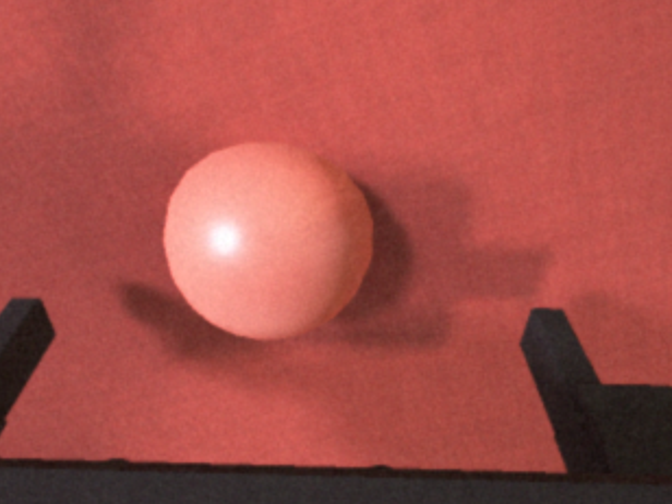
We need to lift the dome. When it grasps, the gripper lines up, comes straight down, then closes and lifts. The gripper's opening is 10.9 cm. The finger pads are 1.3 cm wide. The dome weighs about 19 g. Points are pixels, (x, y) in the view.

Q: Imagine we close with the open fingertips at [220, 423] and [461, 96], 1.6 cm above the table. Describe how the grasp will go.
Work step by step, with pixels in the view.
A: Way in: clear.
The fingers overlap it by 0.8 cm from their tips.
They meet a corner or a slope.
That's too steep for friction to hold.
Answer: It slips out of the fingers as they lift.
